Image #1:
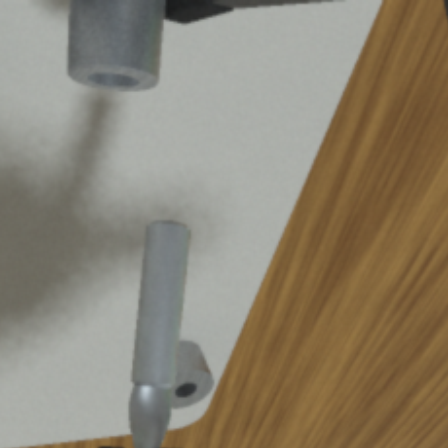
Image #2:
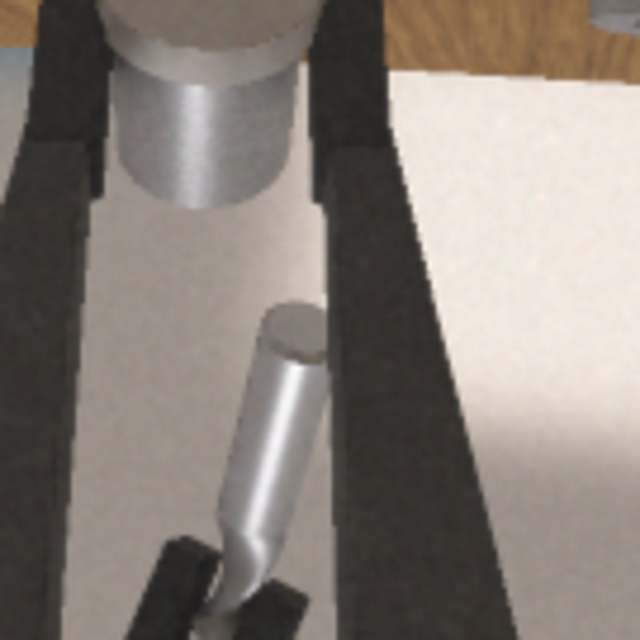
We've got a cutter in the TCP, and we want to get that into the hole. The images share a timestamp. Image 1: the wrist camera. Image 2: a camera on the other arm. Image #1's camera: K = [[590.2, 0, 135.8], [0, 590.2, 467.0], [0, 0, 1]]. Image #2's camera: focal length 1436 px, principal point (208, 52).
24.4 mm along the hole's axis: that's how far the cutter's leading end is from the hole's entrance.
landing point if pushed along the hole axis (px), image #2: (323, 189)
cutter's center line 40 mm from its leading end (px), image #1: (148, 419)
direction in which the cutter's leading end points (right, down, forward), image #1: [0.10, -0.98, -0.15]
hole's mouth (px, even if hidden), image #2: (203, 141)
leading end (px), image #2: (303, 326)
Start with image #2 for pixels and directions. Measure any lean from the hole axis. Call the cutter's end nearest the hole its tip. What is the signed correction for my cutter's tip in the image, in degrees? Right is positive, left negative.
-6°
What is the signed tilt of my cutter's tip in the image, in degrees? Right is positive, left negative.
6°
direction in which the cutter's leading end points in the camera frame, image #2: [0.14, -0.80, -0.59]
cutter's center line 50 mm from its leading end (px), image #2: (233, 589)
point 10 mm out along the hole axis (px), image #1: (109, 139)
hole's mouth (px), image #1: (113, 80)
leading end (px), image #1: (168, 224)
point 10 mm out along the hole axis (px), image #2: (200, 202)
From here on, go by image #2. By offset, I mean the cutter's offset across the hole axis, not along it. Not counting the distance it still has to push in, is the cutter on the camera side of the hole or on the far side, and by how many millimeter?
On the camera side, 5 mm.
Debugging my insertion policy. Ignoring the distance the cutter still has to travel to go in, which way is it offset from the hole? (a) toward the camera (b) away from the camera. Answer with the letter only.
a
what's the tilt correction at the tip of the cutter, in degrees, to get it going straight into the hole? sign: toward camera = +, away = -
+11°
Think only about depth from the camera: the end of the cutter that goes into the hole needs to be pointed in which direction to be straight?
Toward the camera
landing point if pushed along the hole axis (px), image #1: (181, 86)
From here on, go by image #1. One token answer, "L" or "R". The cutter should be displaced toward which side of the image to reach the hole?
L
